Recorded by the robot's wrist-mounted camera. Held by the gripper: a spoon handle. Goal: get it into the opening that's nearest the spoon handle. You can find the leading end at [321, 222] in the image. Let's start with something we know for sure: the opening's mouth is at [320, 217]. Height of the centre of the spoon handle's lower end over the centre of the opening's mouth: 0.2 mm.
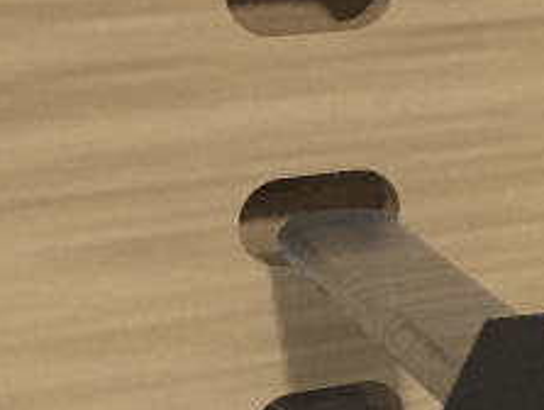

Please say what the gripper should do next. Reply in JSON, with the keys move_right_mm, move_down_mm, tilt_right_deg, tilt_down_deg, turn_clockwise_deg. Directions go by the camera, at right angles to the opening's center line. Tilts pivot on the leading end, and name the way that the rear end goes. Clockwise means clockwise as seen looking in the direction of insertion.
{"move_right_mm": 0.0, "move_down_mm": -0.4, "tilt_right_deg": 0, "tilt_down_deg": 0, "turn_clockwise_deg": 0}
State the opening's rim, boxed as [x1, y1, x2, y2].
[238, 169, 399, 266]
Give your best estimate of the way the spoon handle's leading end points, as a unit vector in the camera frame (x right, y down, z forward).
[-0.43, -0.36, 0.83]
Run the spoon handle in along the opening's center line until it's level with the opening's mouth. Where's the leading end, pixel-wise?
[320, 222]
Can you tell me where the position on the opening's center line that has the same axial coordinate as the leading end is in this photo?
[321, 218]
